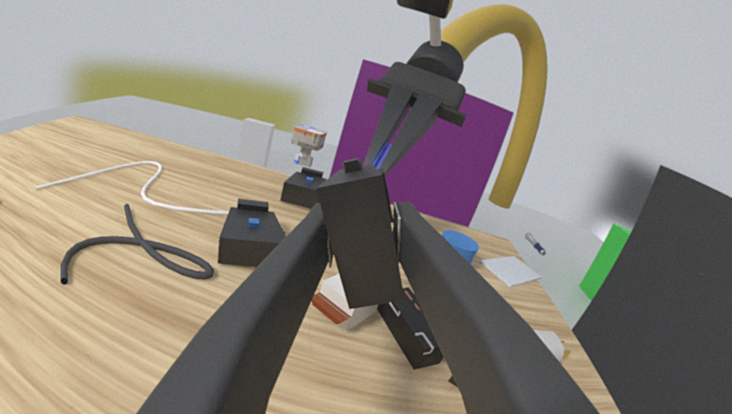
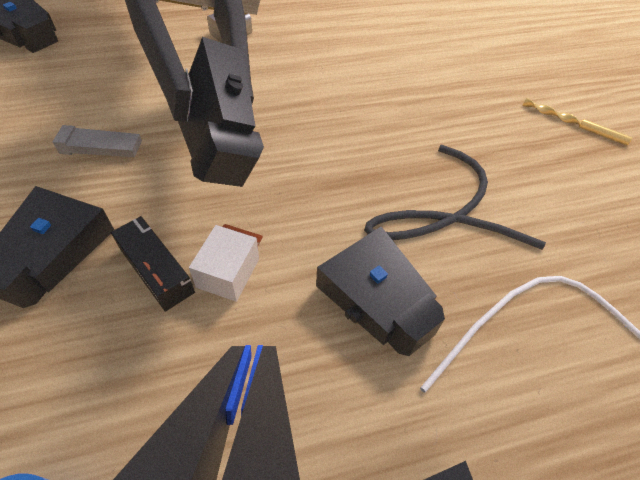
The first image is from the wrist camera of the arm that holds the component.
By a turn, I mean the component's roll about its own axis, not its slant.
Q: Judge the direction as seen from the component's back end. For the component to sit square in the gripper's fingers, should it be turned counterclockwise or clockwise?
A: clockwise
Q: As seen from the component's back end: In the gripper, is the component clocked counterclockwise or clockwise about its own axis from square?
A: counterclockwise
